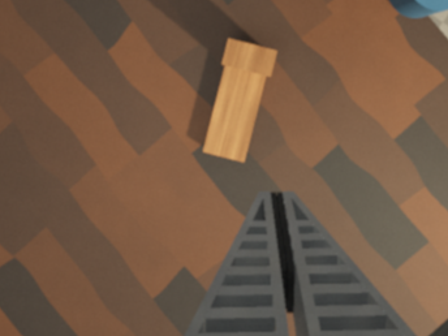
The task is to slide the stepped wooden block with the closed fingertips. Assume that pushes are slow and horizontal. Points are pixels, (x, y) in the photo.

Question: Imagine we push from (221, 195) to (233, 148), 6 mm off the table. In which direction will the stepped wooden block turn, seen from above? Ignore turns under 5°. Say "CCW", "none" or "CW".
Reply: none
